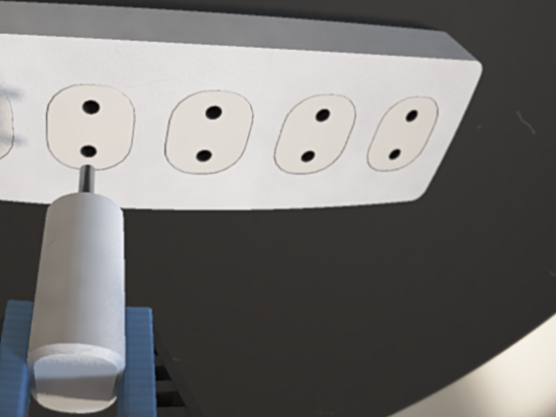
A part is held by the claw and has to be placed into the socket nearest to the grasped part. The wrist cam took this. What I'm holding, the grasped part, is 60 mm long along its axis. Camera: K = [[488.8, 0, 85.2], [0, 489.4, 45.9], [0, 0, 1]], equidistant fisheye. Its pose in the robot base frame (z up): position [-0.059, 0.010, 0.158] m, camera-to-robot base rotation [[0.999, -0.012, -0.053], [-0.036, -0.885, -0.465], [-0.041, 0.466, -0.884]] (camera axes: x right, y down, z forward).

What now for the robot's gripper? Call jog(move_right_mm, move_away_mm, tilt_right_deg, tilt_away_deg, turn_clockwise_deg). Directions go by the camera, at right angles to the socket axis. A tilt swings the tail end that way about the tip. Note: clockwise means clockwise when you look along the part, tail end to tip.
jog(0.0, 0.0, 0, 0, 0)
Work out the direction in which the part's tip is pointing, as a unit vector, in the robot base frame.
[0.00, 0.01, -1.00]
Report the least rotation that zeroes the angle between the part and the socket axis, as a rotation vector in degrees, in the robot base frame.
[0, 0, 0]
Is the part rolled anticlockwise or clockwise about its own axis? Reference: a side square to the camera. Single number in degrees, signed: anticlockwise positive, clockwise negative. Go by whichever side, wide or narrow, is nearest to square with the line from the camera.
0
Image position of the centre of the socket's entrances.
(89, 130)
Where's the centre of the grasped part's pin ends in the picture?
(86, 192)
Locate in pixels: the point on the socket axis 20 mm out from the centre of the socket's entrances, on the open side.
(87, 169)
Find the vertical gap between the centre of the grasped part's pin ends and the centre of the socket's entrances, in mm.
30.1 mm
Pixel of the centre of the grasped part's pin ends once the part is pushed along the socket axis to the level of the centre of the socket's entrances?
(89, 130)
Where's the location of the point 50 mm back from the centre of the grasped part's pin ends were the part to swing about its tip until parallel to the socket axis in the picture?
(77, 346)
